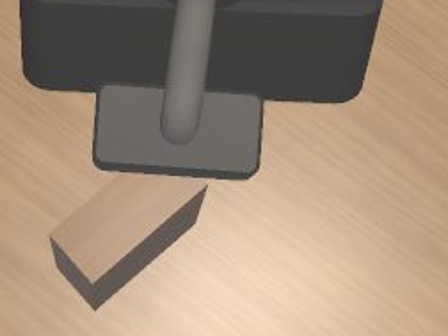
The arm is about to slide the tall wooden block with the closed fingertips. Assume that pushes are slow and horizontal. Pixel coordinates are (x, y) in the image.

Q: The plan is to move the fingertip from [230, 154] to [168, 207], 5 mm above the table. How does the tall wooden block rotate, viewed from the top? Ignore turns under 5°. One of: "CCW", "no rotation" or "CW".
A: no rotation
